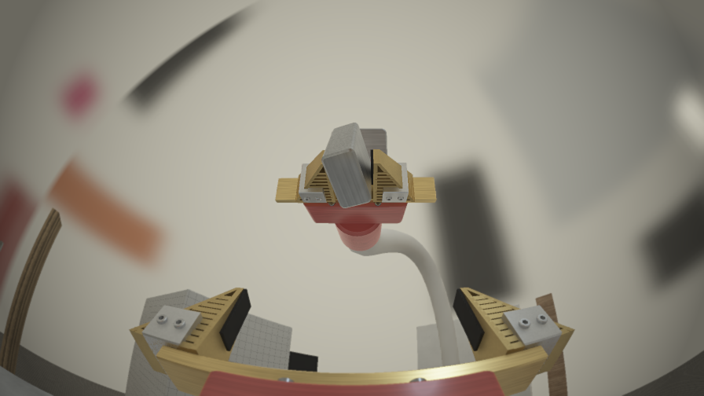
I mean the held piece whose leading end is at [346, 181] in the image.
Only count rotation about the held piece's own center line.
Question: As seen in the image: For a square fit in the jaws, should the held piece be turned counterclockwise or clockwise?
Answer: clockwise
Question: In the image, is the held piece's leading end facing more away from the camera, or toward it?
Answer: toward
